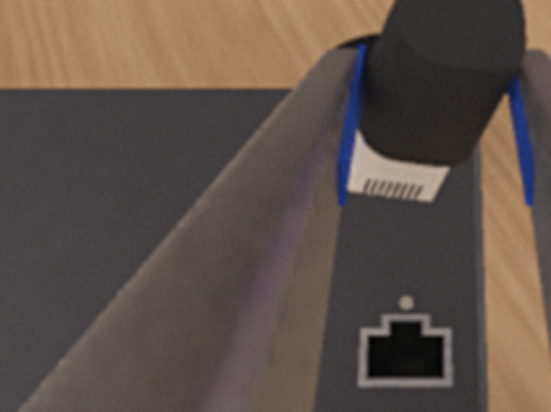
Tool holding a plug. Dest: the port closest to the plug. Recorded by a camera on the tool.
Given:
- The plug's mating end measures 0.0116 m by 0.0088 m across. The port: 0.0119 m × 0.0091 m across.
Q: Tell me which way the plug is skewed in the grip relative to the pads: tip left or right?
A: Left
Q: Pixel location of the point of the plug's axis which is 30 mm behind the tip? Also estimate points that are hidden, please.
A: [448, 50]
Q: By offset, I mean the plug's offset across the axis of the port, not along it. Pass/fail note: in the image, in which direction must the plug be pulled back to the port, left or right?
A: Right
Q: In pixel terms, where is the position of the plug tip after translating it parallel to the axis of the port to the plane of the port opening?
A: [395, 288]
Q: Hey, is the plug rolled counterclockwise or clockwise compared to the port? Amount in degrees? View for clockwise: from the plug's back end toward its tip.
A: 0°
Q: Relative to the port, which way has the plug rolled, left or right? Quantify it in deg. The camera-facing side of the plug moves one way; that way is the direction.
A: 0°
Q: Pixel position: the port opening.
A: [405, 356]
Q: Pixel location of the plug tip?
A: [389, 174]
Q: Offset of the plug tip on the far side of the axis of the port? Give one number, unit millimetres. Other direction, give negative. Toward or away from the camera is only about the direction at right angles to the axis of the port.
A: 11.0
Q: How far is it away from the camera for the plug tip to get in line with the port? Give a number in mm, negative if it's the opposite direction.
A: -11.0
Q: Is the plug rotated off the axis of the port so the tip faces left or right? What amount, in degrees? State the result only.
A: Left, 15°
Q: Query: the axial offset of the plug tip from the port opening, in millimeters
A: 35.3 mm
